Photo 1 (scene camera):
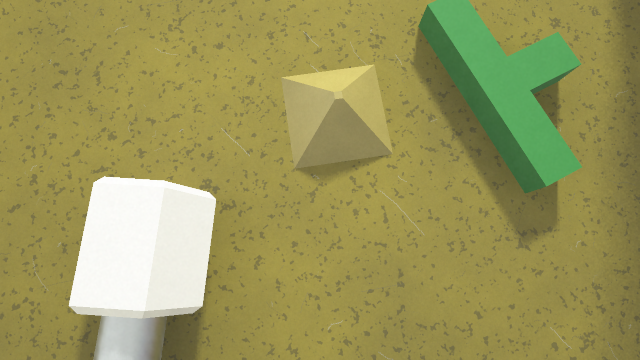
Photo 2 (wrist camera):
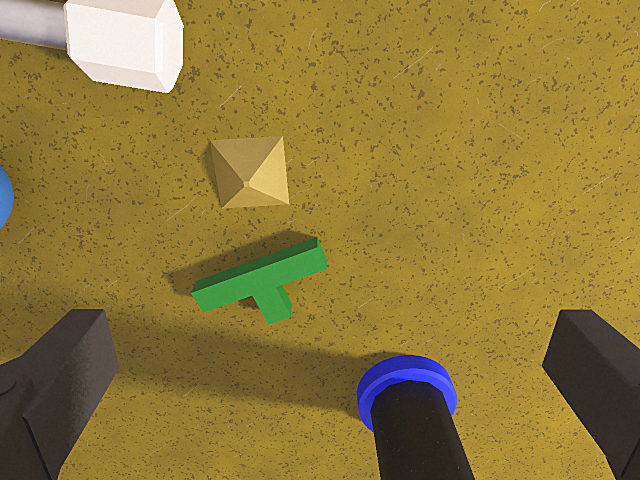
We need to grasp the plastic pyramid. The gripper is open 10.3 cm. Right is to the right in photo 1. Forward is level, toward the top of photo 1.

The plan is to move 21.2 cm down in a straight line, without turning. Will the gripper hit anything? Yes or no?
Yes
